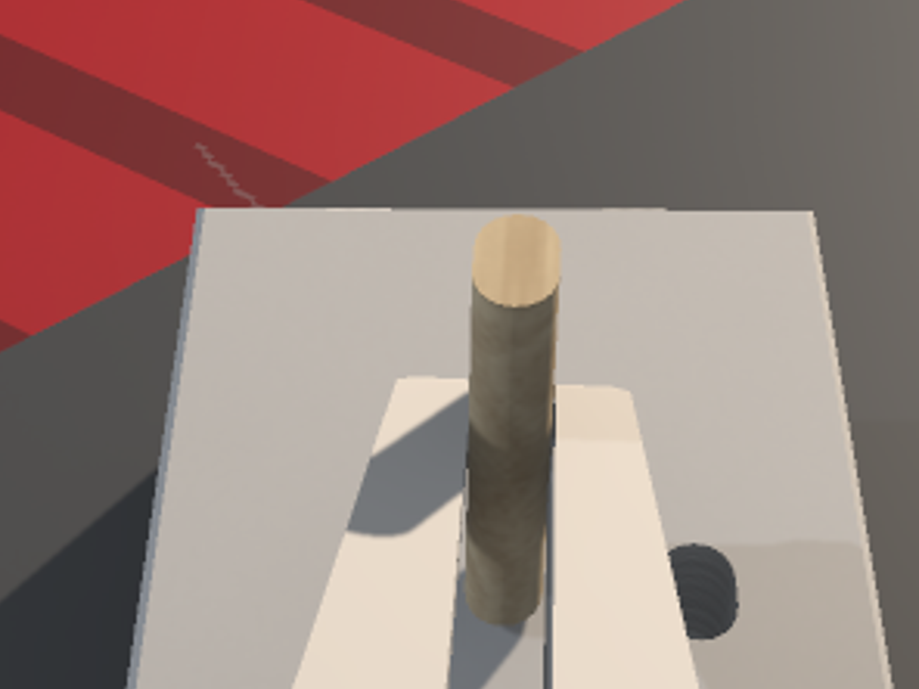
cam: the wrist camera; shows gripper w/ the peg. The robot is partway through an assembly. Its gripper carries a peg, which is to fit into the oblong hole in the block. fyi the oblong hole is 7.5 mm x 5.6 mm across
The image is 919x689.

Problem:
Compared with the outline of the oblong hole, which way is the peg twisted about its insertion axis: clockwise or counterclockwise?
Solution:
It's twisted clockwise.

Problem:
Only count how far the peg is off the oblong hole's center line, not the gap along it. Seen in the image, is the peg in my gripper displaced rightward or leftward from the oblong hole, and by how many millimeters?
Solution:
Leftward, 13.4 mm

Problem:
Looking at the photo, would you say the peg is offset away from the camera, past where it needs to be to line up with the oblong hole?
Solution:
No

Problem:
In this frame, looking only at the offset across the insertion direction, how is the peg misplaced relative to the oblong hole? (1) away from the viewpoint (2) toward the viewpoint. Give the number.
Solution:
2
